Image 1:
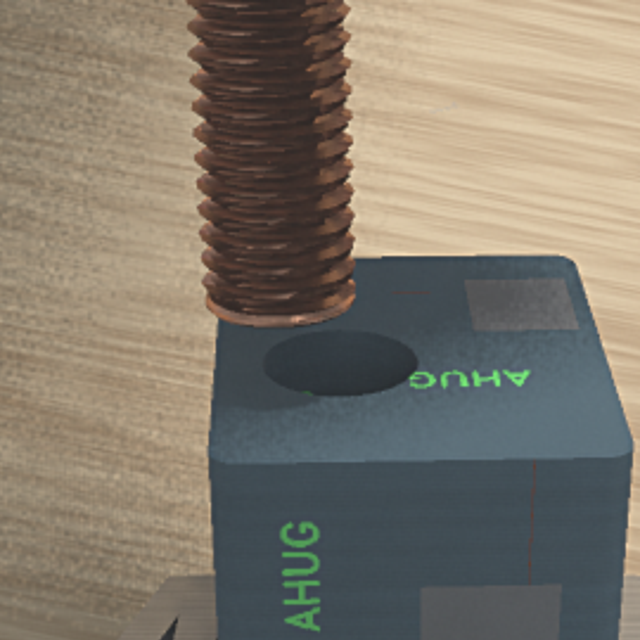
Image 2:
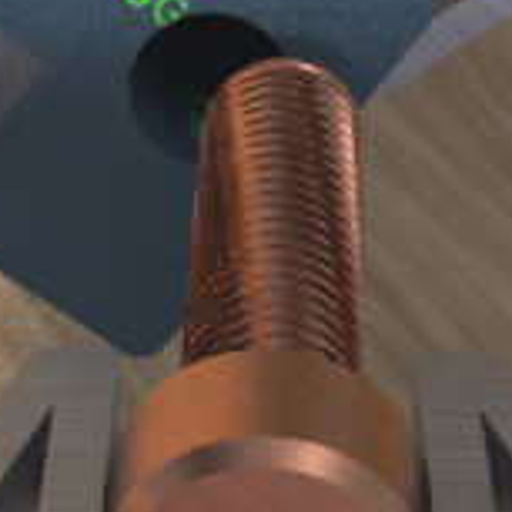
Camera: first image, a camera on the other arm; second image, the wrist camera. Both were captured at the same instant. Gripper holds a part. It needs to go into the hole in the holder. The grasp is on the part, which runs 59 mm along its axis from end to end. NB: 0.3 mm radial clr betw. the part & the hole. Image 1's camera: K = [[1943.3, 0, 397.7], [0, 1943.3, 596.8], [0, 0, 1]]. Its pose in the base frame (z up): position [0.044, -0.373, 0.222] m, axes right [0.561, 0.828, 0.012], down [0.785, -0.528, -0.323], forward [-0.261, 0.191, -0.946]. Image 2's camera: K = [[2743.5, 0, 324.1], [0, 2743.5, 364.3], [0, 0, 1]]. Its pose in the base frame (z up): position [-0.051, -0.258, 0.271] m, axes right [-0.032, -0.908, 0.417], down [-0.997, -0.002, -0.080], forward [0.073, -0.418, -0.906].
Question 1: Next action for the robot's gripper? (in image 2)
Swing the part's tail end 3 degrees nearer to the camera, pivoting on its tip. Shift the part 5.5 mm to the left. Then slide it straight in.
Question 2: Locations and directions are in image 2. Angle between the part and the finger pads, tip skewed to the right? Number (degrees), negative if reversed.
1
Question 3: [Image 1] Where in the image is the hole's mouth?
(340, 362)
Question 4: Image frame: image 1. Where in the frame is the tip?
(280, 303)
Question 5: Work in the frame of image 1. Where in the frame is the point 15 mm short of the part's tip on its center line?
(272, 109)
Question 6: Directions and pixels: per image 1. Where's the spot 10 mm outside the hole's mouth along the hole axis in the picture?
(338, 244)
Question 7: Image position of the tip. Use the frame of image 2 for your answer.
(283, 128)
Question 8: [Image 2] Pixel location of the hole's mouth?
(210, 90)
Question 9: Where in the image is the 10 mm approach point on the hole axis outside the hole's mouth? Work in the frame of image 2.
(208, 141)
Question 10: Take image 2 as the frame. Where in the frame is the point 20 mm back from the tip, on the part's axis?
(277, 256)
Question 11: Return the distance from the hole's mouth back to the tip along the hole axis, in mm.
6.4 mm
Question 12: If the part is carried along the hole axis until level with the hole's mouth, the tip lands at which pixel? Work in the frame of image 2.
(282, 95)
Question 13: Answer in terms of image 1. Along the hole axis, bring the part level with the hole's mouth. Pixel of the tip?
(282, 379)
